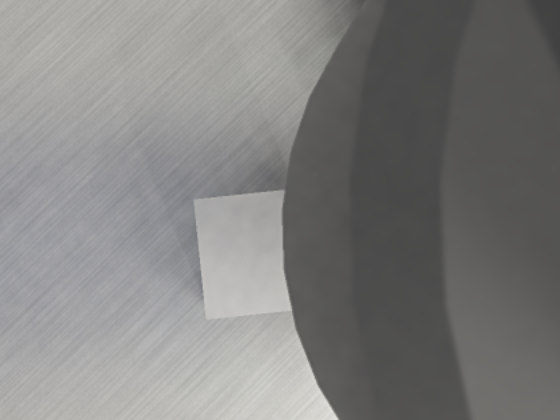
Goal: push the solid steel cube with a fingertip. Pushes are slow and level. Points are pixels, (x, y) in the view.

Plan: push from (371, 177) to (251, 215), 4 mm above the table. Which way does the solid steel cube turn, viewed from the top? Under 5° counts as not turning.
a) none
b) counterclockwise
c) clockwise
b
